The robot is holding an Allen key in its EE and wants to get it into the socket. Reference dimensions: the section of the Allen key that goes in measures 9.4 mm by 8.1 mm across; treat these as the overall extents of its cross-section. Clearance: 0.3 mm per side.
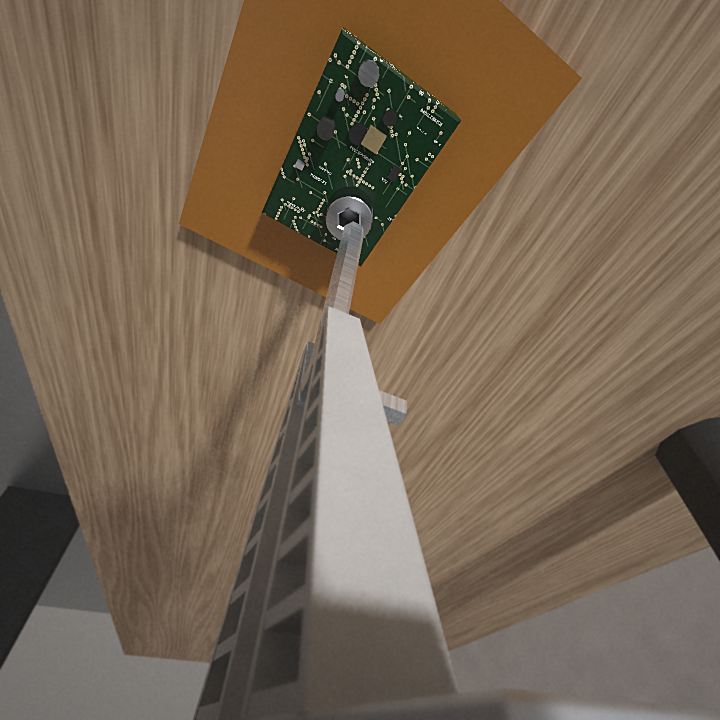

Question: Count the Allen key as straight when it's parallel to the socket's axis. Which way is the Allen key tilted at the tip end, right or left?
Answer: Right
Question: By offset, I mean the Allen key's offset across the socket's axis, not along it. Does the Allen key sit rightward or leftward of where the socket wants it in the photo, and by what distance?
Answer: Rightward, 3 mm
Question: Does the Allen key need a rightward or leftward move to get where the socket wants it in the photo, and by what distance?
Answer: Leftward, 3 mm
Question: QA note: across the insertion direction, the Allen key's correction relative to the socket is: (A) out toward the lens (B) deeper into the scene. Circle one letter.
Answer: A
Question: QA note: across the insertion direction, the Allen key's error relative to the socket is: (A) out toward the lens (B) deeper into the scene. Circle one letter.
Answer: B
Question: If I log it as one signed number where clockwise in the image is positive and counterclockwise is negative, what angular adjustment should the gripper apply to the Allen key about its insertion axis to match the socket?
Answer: 4°
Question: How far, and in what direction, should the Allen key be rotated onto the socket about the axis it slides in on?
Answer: 4 degrees clockwise
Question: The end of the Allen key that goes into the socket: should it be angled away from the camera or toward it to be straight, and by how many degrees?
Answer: Away from the camera, 9°
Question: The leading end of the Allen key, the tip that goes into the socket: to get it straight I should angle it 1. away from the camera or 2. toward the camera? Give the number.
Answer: 1
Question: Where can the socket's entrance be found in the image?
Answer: [348, 220]
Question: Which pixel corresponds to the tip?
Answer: [354, 230]
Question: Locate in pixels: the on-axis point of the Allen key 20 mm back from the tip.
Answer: [347, 259]
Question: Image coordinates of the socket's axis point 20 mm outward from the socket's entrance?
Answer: [347, 242]
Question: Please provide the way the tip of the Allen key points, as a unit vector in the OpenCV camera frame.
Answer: [0.13, -0.77, 0.62]
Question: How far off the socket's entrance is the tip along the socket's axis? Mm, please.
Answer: 5 mm
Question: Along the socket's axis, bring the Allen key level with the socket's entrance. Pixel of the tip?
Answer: [354, 225]
